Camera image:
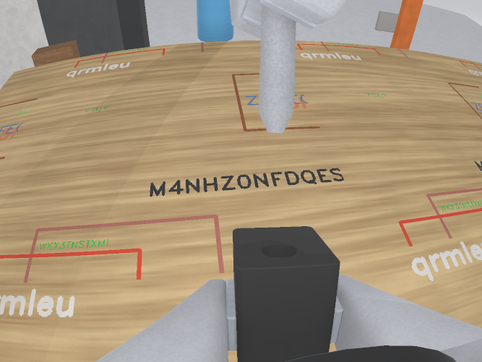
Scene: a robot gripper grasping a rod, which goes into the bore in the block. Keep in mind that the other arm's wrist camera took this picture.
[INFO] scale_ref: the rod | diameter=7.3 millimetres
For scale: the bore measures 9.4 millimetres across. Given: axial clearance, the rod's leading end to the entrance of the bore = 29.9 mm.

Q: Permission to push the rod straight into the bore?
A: Not yet. Swing the rod's back end 2 degrees left, pivoting on its tip. Move the rod 1.3 mm right and 10.2 mm away from the camera. Then guide it straight in.
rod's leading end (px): [275, 132]
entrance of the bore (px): [279, 250]
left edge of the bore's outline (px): [261, 250]
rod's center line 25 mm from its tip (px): [278, 17]
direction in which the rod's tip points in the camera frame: [-0.03, 0.98, 0.20]
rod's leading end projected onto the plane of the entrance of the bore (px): [273, 267]
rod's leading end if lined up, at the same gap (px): [281, 132]
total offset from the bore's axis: 10.3 mm
